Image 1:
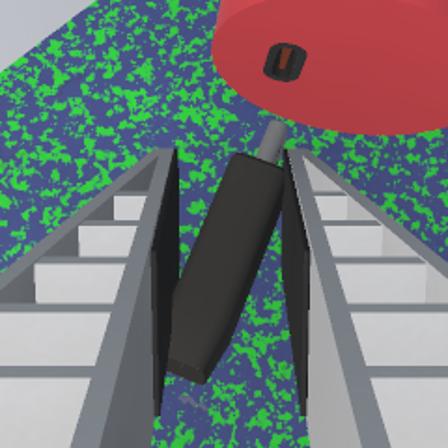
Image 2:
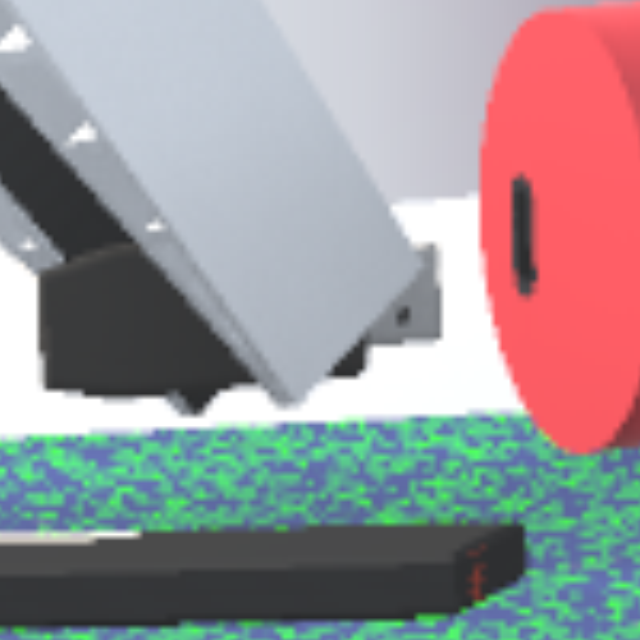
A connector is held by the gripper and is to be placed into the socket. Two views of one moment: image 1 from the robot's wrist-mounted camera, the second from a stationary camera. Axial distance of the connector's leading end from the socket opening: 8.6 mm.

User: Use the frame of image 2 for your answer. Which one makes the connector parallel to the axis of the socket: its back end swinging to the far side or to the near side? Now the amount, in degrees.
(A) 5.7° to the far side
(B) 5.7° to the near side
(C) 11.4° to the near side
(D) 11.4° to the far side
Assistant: C
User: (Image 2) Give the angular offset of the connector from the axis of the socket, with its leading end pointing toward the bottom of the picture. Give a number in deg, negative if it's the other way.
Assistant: 1.3
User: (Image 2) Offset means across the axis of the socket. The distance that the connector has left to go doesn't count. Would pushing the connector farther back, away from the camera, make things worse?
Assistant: No
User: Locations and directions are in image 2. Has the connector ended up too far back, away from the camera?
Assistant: No
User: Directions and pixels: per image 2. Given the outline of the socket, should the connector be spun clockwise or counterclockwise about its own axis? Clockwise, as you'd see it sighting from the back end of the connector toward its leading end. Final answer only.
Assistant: Clockwise
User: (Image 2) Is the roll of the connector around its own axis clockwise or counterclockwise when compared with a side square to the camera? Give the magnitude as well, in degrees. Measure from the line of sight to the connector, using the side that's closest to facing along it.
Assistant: Unclear from this view: probably between 25.0° clockwise and 6.0° counterclockwise. I'd look again from closer, or from another side.
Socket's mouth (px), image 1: (284, 63)
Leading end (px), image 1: (277, 132)
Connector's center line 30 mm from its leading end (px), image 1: (193, 341)
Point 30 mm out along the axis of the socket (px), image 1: (248, 277)
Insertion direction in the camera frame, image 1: [0.17, -0.89, 0.42]
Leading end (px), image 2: (438, 292)
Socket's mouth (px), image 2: (523, 236)
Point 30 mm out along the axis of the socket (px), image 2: (196, 273)
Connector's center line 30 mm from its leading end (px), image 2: (87, 325)
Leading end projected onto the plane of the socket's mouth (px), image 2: (529, 281)
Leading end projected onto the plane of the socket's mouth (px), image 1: (287, 77)
